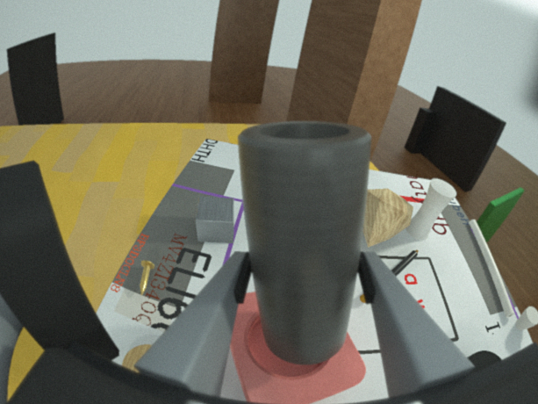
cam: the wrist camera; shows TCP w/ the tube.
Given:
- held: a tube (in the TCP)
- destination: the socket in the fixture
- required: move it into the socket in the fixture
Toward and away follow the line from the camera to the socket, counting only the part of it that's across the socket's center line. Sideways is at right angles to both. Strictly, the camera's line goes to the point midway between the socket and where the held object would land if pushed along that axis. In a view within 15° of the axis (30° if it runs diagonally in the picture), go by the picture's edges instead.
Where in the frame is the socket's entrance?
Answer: (290,338)
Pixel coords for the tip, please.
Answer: (304,331)
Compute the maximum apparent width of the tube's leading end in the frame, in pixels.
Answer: 82
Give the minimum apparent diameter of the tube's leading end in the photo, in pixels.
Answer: 62
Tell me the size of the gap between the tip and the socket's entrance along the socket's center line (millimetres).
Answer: 9
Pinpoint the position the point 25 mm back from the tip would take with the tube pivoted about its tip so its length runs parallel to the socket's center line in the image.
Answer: (317,311)
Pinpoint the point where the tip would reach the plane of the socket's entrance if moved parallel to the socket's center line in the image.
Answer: (301,336)
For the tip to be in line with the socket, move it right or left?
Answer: left
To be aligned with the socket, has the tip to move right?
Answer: no
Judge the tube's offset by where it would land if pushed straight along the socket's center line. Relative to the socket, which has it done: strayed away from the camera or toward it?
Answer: away
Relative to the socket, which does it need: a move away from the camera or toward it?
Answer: toward
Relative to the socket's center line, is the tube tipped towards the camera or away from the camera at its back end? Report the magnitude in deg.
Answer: 8.0° away
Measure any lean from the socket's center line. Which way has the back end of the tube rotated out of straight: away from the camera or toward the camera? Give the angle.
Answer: Away from the camera, 8.0°
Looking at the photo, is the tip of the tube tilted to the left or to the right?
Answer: To the right.
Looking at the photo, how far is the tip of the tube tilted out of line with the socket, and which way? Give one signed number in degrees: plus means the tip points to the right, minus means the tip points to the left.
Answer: 17.1°
